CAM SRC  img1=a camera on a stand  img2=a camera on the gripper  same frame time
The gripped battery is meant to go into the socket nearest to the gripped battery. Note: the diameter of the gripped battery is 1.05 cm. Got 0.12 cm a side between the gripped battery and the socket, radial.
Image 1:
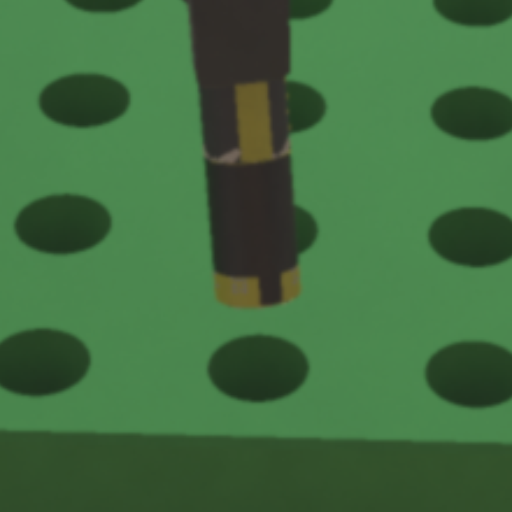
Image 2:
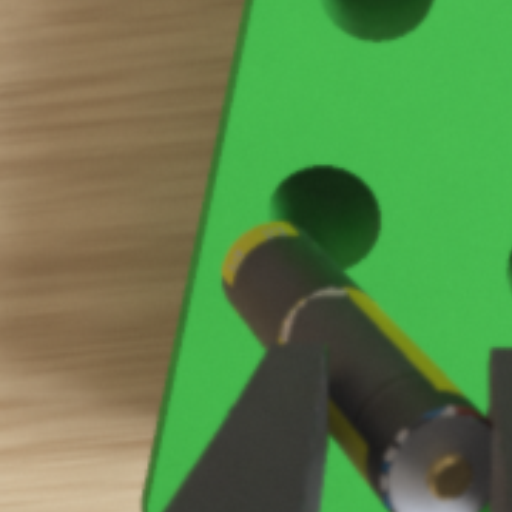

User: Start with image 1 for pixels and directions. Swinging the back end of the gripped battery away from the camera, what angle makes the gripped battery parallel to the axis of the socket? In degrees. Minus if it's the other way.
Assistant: -23

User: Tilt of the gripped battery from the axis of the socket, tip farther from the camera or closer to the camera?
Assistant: Closer

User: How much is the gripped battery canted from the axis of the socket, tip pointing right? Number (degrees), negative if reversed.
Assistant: +4

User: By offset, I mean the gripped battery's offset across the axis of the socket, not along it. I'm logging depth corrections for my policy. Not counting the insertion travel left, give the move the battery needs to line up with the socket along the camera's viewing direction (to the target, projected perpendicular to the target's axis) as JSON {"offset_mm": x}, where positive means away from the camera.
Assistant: {"offset_mm": 4.5}

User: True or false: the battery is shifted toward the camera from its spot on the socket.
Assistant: True

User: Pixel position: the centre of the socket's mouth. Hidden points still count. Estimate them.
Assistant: [258, 367]

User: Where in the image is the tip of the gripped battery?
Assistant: [258, 296]

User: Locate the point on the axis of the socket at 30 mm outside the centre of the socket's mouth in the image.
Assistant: [257, 183]

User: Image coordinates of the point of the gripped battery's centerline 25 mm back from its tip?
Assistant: [243, 98]

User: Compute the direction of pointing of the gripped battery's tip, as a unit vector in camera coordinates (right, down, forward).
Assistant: [0.04, 0.96, 0.28]

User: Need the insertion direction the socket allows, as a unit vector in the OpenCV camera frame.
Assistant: [-0.07, 0.78, 0.62]

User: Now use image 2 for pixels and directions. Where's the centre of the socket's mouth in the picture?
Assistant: [323, 219]

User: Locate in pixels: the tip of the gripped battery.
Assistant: [270, 269]

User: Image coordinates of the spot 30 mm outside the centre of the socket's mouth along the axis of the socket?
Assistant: [304, 335]

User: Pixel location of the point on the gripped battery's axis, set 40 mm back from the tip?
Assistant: [425, 449]

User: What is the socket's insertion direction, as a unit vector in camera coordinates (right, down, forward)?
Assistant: [0.01, -0.22, 0.97]

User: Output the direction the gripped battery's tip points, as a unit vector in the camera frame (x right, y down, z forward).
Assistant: [-0.38, -0.20, 0.90]

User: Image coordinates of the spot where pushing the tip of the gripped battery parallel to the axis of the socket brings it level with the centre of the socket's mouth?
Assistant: [283, 214]

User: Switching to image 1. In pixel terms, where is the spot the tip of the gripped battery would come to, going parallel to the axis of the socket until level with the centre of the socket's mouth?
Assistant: [259, 392]
